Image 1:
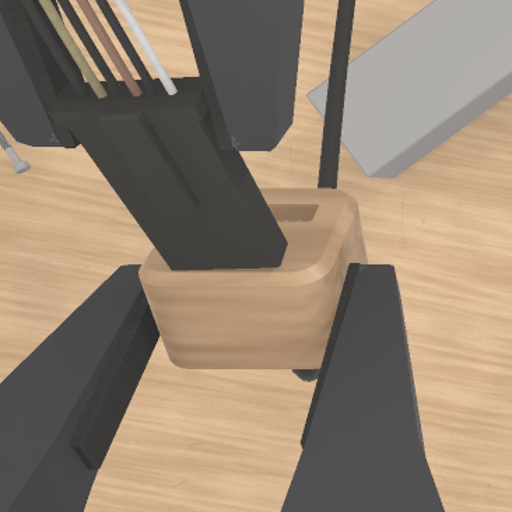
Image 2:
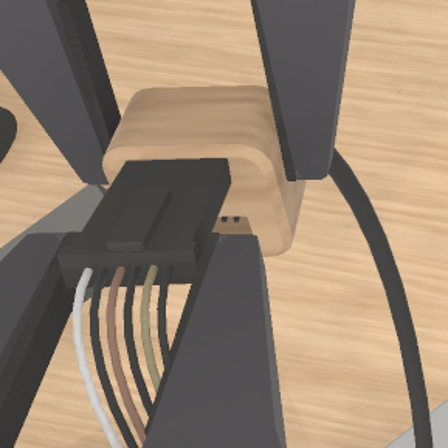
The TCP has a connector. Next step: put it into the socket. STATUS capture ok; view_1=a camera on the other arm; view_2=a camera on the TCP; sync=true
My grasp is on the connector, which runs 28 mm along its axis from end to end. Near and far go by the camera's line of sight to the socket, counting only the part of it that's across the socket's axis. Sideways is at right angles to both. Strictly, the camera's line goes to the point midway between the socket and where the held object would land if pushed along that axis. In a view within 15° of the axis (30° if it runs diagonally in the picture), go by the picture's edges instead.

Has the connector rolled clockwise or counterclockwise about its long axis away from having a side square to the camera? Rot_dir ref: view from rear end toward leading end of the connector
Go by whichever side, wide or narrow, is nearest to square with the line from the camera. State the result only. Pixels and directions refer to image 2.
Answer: counterclockwise
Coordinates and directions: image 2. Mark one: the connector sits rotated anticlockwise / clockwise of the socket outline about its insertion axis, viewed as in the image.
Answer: clockwise
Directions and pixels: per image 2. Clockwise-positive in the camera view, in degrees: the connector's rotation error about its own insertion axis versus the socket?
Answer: 2°
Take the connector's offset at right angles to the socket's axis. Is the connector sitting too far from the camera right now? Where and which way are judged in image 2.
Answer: No
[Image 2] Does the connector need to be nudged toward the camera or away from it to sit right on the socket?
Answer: Away from it
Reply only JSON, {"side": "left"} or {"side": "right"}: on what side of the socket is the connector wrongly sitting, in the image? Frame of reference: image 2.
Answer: {"side": "left"}
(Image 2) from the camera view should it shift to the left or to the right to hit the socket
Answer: to the right
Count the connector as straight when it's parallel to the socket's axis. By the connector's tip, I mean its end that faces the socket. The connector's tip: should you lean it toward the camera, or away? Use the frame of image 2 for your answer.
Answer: toward
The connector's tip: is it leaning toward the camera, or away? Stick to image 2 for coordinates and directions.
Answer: away
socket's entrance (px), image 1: (262, 212)
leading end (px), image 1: (230, 257)
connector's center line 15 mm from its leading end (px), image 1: (180, 177)
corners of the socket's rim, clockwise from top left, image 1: (215, 204), (319, 204), (311, 221), (204, 221)
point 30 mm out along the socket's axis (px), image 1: (211, 10)
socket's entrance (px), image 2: (203, 228)
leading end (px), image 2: (179, 172)
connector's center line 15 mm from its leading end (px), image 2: (154, 220)
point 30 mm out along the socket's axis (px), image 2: (153, 380)
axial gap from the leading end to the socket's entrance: 1 mm
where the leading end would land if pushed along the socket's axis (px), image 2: (181, 166)
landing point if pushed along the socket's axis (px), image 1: (232, 264)
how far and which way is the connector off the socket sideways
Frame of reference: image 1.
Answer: 6 mm left
